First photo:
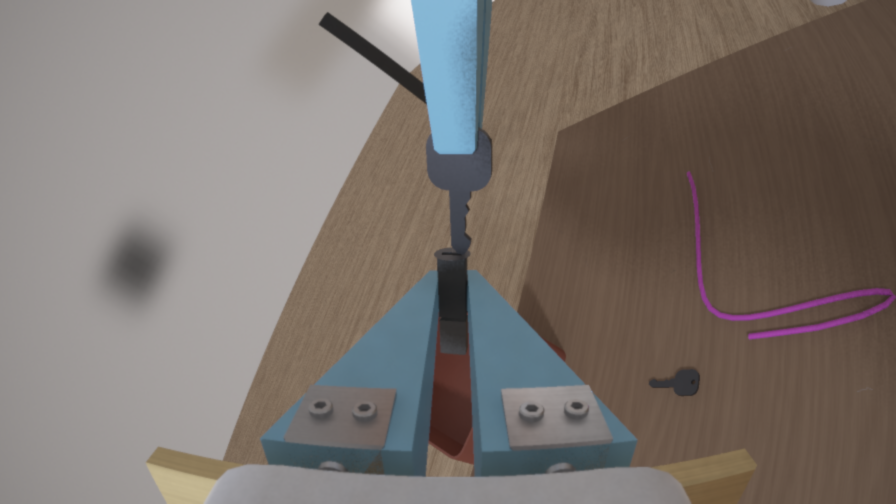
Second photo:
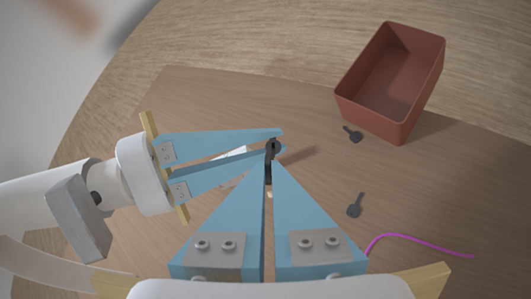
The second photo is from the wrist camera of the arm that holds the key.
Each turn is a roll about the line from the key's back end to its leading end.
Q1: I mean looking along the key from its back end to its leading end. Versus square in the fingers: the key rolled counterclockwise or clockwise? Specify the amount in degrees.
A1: 0°

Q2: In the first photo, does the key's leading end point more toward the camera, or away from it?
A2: away

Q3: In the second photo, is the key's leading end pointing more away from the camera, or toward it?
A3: away

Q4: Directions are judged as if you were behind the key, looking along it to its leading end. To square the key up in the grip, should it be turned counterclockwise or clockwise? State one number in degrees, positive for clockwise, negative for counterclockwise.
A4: 0
